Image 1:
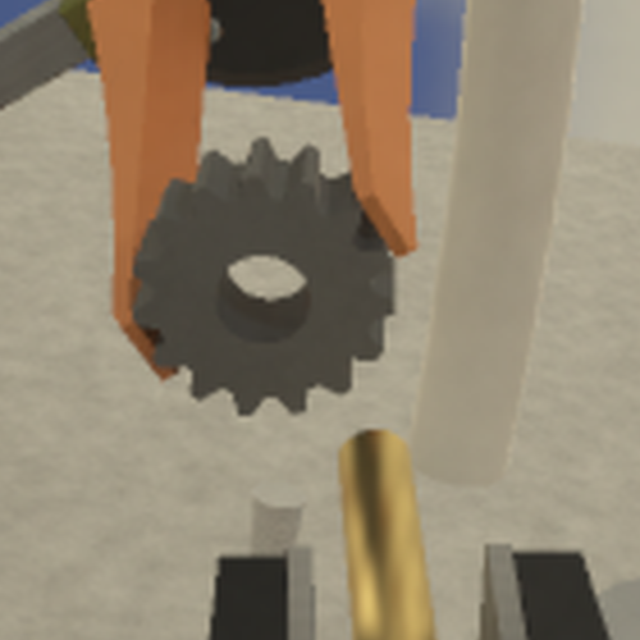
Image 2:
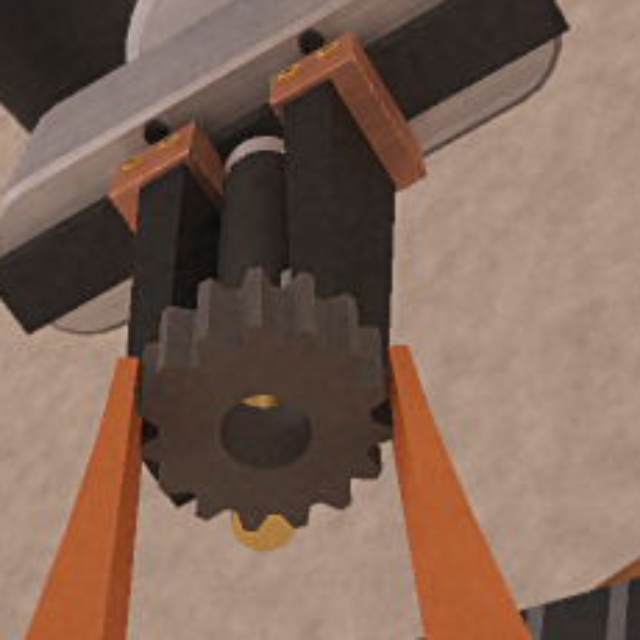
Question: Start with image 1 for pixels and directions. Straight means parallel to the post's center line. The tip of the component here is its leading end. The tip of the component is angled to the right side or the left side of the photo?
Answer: It is angled to the left side.
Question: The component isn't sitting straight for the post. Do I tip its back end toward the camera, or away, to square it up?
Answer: Toward
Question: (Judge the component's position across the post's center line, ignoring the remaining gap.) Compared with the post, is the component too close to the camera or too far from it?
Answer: Too close
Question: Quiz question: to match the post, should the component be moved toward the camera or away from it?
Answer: Away from it
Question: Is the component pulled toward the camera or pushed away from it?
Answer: pulled
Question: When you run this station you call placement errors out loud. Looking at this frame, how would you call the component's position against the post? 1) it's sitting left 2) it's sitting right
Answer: 1
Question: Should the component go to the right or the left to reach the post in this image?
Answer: The right
